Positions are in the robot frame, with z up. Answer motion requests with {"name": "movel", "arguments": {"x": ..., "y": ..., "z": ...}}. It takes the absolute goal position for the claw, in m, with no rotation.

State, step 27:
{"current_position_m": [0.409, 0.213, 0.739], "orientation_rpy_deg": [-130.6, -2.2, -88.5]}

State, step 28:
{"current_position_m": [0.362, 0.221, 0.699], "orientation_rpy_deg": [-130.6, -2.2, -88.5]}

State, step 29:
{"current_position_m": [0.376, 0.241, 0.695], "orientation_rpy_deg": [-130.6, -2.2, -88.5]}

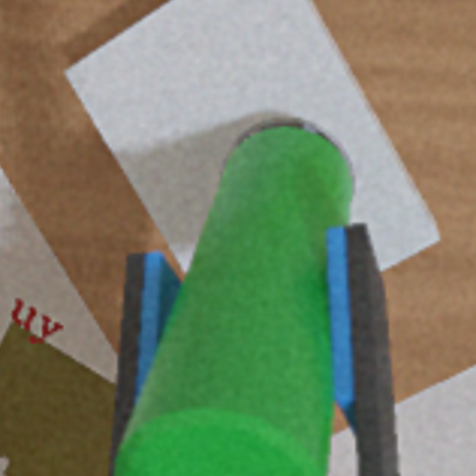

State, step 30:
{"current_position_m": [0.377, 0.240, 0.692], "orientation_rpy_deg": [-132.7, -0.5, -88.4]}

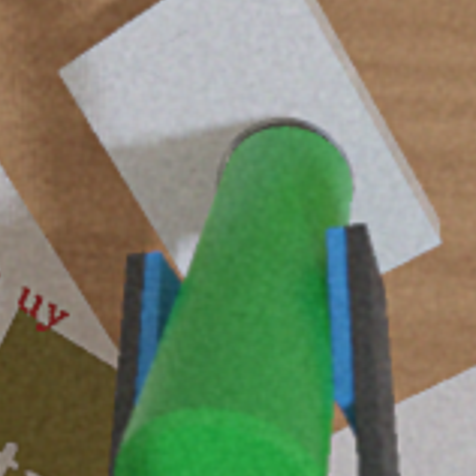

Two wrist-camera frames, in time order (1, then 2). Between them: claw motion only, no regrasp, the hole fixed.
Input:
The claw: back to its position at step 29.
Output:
{"name": "movel", "arguments": {"x": 0.376, "y": 0.241, "z": 0.695}}
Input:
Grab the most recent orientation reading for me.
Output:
[-132.7, -0.5, -88.4]
